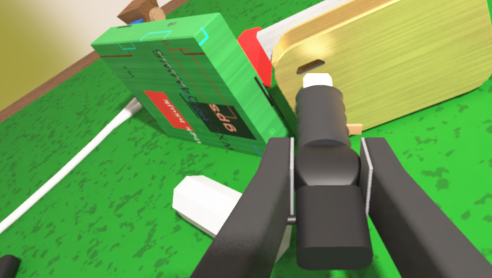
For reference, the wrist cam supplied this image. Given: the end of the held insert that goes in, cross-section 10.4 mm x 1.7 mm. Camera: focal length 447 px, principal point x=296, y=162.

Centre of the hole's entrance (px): x=309, y=66
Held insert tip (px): x=317, y=75
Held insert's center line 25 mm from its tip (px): x=321, y=115
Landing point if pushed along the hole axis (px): x=316, y=65
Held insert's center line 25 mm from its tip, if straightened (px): x=319, y=115

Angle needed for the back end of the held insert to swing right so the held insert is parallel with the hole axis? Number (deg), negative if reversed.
-1

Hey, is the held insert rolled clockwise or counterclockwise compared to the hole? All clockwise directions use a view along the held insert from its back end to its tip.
Clockwise

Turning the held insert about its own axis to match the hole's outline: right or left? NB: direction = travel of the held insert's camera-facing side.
Left
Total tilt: 1°
